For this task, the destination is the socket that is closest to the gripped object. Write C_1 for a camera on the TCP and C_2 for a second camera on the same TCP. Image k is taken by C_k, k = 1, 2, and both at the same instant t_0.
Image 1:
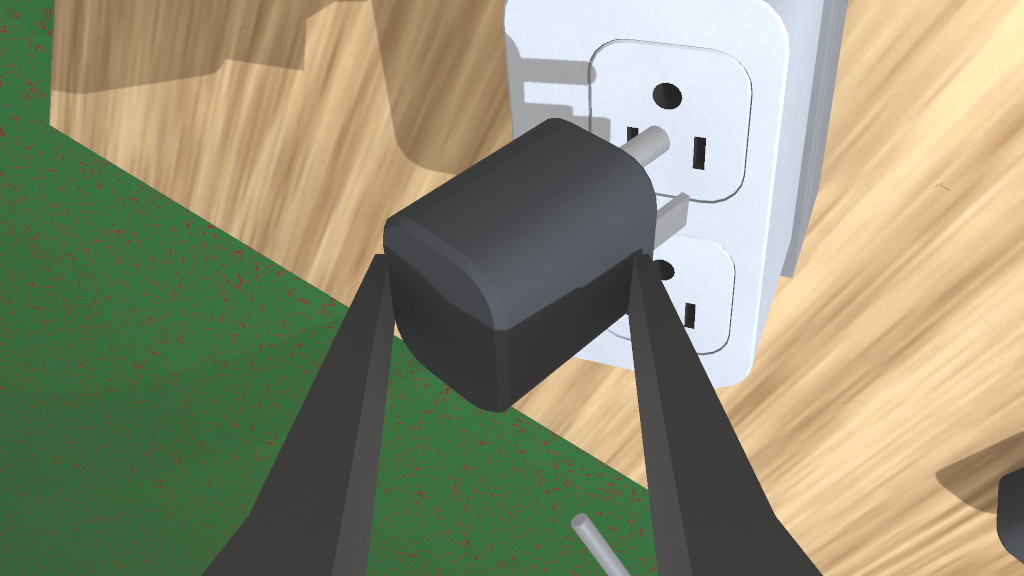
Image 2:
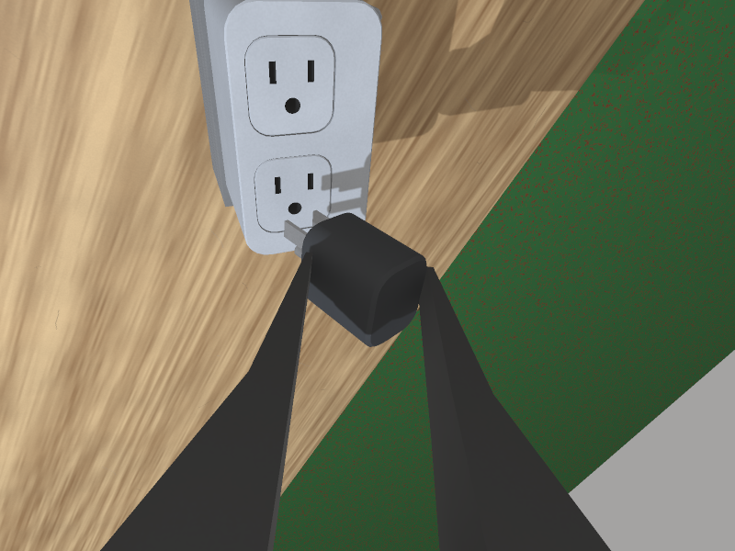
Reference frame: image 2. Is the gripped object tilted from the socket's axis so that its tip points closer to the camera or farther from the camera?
Closer
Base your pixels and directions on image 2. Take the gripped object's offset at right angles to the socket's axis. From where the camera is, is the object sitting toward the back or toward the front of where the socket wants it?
back
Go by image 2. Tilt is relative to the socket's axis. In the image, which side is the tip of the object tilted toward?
Left
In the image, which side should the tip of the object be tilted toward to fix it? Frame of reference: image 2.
Right
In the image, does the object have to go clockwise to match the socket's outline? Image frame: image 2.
No.
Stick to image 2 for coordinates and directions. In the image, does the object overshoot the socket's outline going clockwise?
Yes.
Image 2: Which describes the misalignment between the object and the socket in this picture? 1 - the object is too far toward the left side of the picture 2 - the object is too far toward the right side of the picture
1
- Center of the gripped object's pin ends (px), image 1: (657, 166)
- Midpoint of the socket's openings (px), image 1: (666, 124)
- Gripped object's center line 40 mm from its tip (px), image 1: (483, 291)
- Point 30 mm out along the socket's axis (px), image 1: (616, 219)
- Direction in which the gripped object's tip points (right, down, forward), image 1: [0.70, -0.51, 0.49]
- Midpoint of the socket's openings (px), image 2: (294, 195)
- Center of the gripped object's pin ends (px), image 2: (299, 235)
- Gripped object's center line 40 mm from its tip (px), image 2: (379, 290)
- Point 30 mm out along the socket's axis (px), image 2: (318, 238)
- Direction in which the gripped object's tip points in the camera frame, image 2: [-0.71, -0.48, 0.52]
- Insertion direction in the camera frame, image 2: [-0.37, -0.61, 0.70]
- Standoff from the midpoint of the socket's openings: 20.0 mm
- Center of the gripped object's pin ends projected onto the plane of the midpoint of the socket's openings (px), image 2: (285, 206)
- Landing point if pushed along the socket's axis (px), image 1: (688, 106)
